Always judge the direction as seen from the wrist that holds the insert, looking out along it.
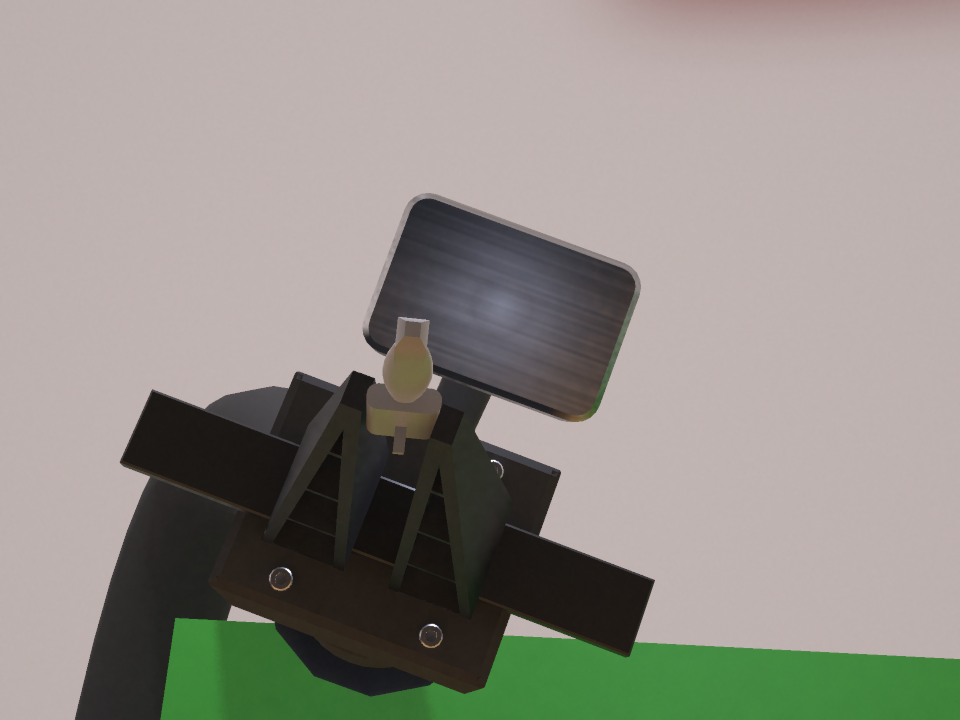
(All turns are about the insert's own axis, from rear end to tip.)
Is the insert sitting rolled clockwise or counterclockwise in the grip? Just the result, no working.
clockwise
